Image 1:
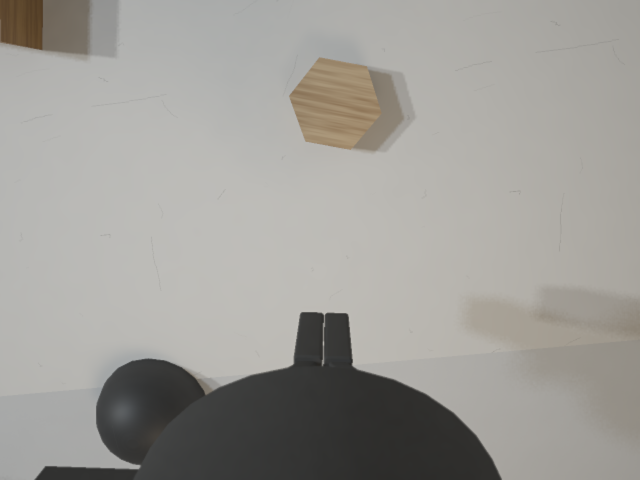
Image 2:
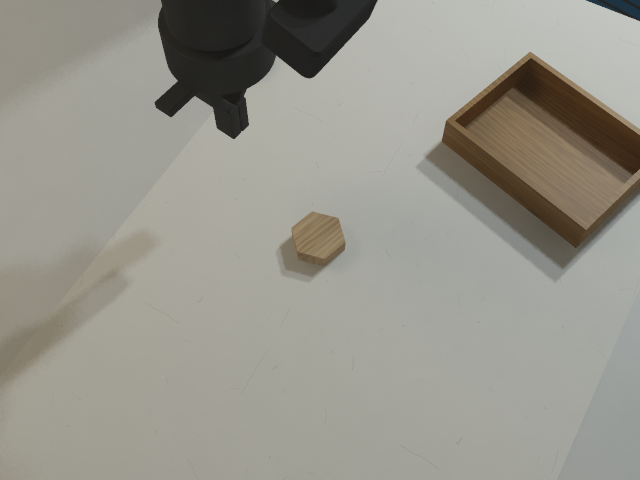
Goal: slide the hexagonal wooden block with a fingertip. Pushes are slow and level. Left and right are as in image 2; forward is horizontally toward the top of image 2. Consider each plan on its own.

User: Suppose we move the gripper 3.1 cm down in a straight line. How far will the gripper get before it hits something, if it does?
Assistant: All the way

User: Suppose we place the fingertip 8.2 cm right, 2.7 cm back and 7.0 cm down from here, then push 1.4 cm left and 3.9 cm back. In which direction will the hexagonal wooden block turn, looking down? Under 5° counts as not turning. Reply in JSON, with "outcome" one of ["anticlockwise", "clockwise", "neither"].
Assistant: {"outcome": "clockwise"}

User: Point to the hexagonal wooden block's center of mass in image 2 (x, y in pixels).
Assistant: (318, 238)

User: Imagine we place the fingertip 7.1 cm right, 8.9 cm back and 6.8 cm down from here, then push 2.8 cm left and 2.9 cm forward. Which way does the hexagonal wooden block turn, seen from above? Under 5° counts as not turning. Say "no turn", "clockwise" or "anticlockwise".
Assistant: clockwise

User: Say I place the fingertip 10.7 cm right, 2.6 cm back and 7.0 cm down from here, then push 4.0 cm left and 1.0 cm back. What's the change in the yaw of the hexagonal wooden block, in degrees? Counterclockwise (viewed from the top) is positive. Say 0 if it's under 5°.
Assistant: 24

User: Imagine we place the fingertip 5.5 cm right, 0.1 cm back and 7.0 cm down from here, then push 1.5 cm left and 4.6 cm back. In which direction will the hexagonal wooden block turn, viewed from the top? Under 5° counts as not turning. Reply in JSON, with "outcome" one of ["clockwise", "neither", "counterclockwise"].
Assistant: {"outcome": "counterclockwise"}

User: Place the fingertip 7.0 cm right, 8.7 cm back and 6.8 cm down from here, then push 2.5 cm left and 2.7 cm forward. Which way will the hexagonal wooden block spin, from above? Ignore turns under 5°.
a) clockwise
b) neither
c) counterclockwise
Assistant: a

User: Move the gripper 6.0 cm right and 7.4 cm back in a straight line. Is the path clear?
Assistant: Yes

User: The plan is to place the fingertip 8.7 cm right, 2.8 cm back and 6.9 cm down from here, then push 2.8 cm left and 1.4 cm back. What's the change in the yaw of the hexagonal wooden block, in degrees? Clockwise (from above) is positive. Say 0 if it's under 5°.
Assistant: -28

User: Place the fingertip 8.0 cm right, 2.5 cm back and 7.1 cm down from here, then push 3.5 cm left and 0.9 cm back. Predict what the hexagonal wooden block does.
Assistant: It slides, and turns counterclockwise by about 55° (seen from above).
